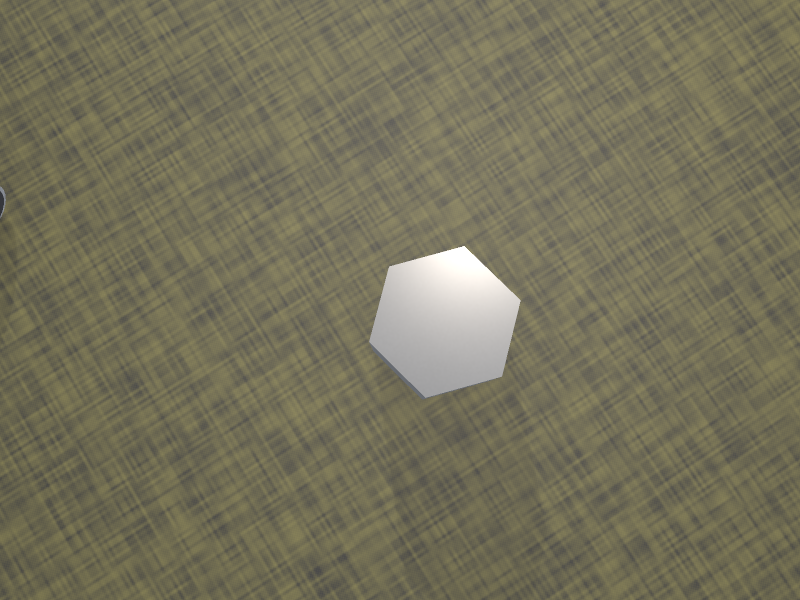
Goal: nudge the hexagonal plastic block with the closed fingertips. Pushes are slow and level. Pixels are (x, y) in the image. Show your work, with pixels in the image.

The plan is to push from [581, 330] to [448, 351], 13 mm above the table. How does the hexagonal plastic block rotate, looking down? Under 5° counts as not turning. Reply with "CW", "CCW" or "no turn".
Center of mass: [441, 327]
Looking along the push, its line passes 6 mm left of the center of mass.
Pushing on the left turns it clockwise.
Answer: CW
